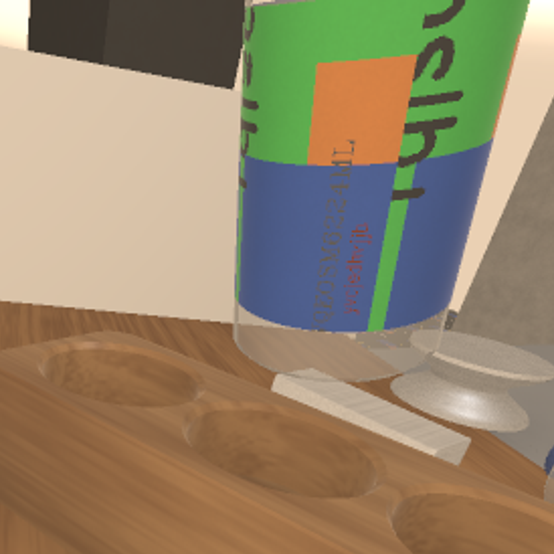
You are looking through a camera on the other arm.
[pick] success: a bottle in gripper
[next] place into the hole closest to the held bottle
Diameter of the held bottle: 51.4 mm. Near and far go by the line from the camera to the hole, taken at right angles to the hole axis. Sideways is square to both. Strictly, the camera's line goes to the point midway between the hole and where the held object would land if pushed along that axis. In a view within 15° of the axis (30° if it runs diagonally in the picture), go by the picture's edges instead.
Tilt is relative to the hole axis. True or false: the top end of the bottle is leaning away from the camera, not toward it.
False
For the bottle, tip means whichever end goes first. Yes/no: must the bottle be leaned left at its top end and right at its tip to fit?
no
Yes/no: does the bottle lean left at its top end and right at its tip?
yes
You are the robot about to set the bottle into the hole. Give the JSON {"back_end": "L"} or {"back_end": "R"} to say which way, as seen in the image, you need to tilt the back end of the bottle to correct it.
{"back_end": "R"}
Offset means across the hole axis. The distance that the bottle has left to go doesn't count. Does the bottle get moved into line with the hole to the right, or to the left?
left
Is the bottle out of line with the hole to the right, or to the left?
right
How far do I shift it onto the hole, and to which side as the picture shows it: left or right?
3.7 mm to the left
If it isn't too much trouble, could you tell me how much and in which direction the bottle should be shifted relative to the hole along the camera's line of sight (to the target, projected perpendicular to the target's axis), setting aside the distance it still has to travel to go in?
5.7 mm toward the camera
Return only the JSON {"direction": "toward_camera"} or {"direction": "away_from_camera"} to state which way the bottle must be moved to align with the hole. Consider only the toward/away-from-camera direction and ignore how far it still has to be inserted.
{"direction": "toward_camera"}
